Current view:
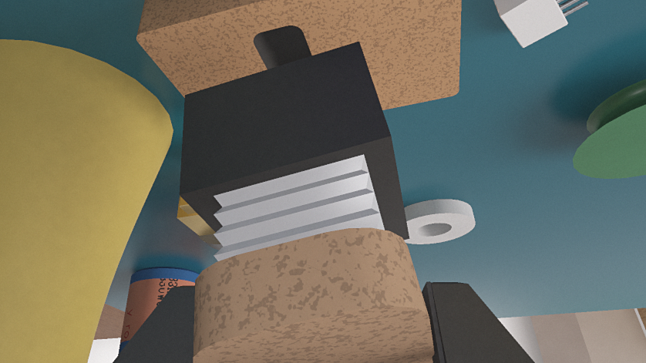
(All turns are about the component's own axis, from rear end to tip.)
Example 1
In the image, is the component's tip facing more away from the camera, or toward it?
Away
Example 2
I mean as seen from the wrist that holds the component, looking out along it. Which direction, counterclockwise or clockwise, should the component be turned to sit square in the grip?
Clockwise
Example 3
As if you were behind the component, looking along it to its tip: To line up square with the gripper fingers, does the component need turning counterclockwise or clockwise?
Clockwise
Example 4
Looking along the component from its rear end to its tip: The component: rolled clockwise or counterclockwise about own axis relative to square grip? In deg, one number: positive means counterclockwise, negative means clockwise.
+13.8
